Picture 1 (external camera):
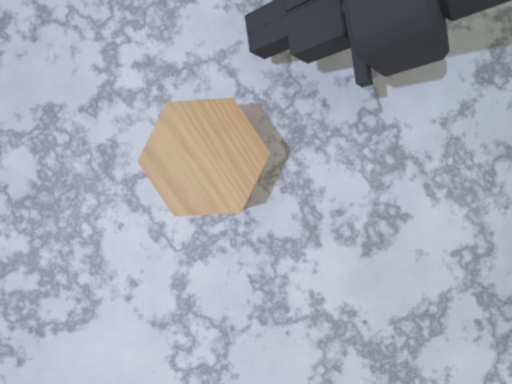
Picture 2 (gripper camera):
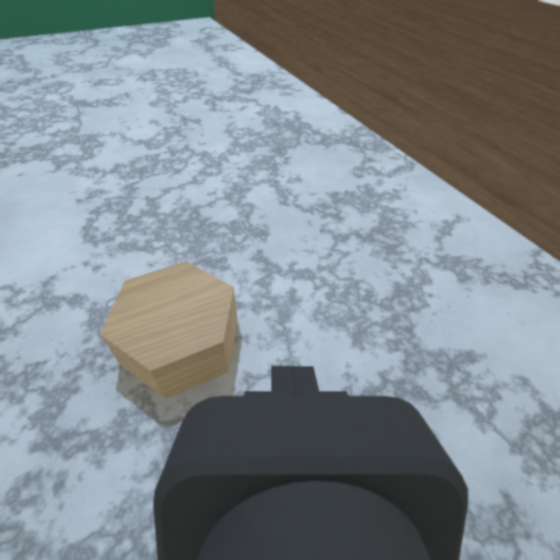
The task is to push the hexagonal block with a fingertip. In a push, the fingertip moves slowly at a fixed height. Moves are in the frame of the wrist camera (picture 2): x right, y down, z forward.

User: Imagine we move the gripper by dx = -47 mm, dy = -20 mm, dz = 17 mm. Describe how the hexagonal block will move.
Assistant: It slides along with almost no turn.

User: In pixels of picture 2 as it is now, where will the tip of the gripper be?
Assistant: (203, 333)

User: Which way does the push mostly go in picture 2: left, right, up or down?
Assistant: left

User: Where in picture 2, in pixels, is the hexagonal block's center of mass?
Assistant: (176, 326)

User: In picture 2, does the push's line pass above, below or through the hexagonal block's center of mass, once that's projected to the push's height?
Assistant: Through it
